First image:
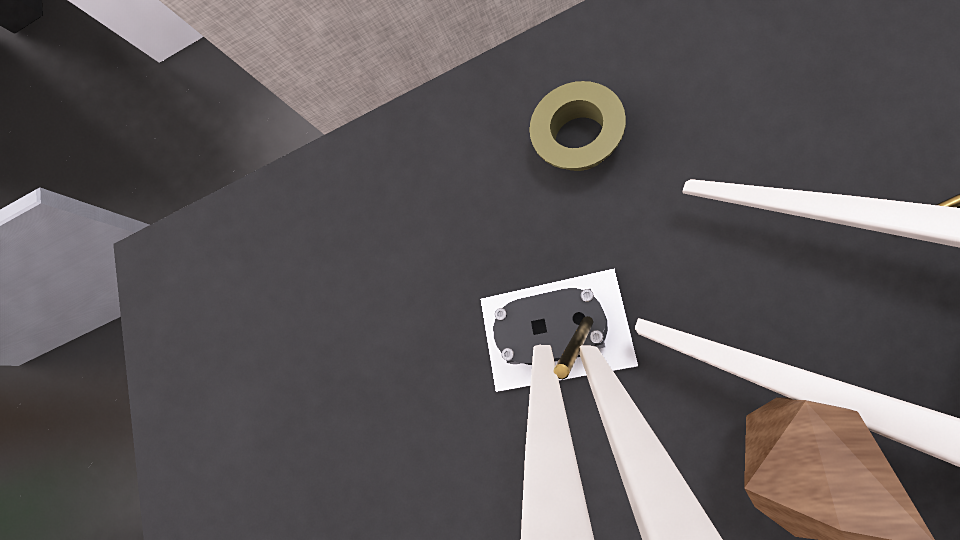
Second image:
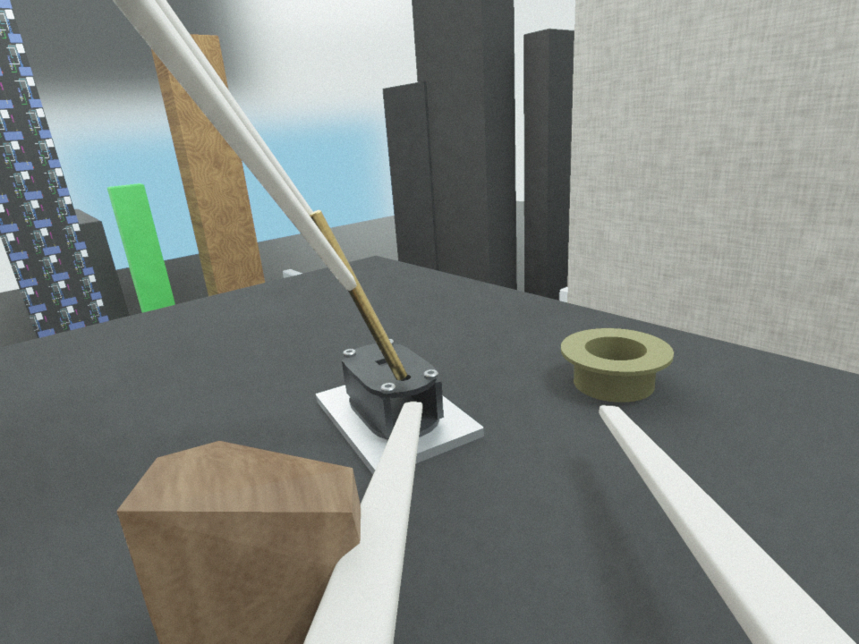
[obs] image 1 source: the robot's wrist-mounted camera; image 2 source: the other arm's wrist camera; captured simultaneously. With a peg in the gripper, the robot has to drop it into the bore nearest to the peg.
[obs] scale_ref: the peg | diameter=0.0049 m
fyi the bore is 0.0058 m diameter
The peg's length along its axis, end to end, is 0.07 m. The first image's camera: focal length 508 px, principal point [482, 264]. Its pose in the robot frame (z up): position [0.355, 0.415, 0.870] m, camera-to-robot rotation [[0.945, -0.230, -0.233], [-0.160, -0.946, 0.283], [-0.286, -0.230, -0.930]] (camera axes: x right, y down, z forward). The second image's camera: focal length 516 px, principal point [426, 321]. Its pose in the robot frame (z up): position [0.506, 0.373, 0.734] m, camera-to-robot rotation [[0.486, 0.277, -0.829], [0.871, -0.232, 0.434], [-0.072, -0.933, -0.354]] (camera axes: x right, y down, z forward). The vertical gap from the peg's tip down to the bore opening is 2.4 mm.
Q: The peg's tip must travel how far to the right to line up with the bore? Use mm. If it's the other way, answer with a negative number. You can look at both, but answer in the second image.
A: 1
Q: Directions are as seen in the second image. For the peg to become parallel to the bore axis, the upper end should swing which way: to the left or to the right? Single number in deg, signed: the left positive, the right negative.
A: -20
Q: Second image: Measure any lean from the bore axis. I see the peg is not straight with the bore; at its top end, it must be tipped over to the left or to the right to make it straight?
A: It must be tipped to the right.
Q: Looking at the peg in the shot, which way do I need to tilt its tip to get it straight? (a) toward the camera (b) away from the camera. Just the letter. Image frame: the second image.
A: a
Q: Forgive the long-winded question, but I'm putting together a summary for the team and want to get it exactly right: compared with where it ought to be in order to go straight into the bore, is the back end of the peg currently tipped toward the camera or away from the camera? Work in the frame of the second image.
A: Toward
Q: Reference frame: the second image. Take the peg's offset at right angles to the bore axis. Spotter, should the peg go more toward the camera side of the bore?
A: No
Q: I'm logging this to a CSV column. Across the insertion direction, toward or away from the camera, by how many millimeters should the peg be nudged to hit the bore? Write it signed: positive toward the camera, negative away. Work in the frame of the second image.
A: -4
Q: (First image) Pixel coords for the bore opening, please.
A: [578, 318]
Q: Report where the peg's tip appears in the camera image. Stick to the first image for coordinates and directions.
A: [587, 321]
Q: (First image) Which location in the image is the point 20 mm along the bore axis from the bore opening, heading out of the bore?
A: [573, 312]
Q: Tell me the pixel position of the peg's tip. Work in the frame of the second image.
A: [401, 377]
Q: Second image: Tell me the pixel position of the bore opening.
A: [403, 377]
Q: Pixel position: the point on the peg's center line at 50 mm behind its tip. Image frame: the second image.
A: [342, 265]
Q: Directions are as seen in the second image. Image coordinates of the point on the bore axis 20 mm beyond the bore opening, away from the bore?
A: [399, 331]
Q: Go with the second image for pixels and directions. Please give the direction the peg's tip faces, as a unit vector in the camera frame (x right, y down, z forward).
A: [0.40, 0.83, 0.39]
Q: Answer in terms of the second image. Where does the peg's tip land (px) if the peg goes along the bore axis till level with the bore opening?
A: [402, 382]
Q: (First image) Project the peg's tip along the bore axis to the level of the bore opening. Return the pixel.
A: [588, 322]
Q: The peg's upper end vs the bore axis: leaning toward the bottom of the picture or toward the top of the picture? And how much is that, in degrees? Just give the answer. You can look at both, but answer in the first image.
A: Down, 20 degrees
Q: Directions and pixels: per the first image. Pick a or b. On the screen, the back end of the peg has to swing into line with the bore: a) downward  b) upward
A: b
